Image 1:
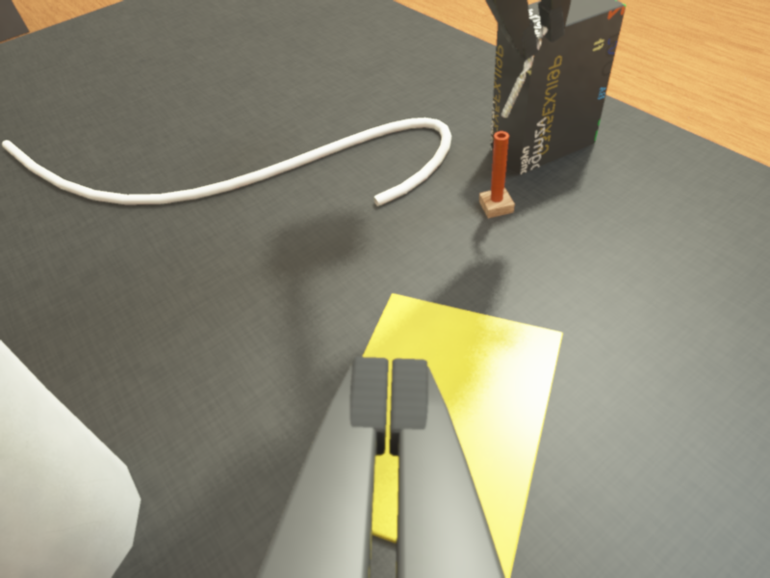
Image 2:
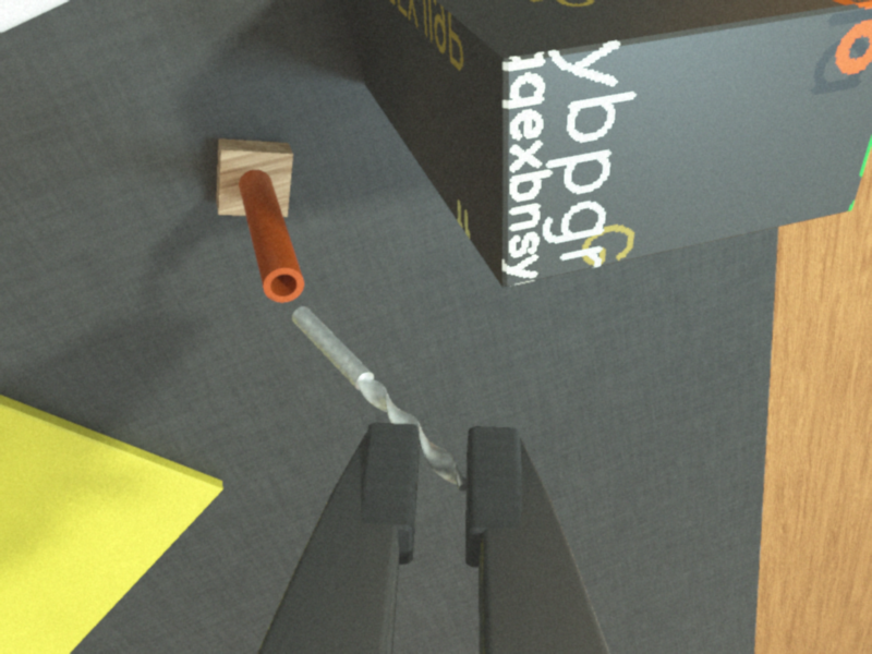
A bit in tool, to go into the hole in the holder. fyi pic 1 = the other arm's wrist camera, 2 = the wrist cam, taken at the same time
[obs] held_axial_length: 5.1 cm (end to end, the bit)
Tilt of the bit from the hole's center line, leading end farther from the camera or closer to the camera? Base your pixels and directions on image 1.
Closer
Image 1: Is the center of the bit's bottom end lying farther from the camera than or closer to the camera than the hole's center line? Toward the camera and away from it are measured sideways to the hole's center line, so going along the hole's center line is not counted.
Farther
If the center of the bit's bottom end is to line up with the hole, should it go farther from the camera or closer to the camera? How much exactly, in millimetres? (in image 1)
1.4 mm closer
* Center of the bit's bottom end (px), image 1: [504, 116]
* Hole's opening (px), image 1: [501, 135]
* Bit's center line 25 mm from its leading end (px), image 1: [523, 74]
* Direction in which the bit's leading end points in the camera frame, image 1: [-0.26, 0.68, 0.69]
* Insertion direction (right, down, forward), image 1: [0.09, 0.65, 0.75]
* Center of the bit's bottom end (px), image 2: [299, 313]
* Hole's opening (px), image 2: [283, 285]
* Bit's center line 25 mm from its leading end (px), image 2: [372, 389]
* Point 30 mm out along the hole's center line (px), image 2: [309, 375]
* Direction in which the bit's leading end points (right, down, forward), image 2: [-0.61, -0.54, 0.59]
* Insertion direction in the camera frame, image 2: [-0.30, -0.57, 0.77]
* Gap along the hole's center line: 12.0 mm
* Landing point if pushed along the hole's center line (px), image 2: [290, 281]
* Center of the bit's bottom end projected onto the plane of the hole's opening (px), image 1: [502, 134]
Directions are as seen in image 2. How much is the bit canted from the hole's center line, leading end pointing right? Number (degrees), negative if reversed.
-19
